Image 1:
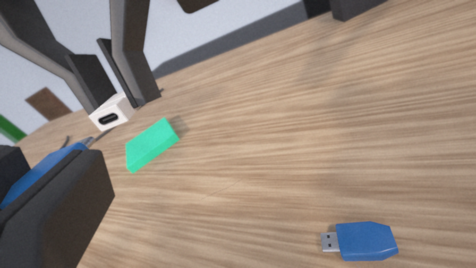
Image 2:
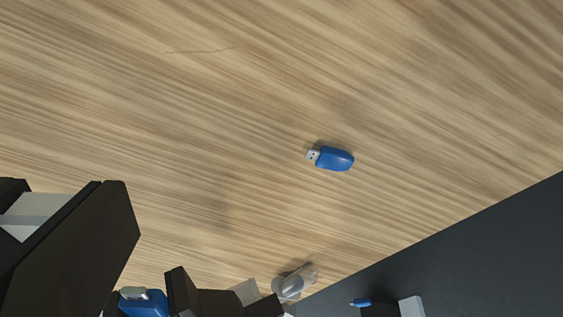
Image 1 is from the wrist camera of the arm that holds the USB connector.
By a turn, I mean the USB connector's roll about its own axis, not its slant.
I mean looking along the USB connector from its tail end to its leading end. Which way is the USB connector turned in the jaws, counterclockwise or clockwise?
counterclockwise
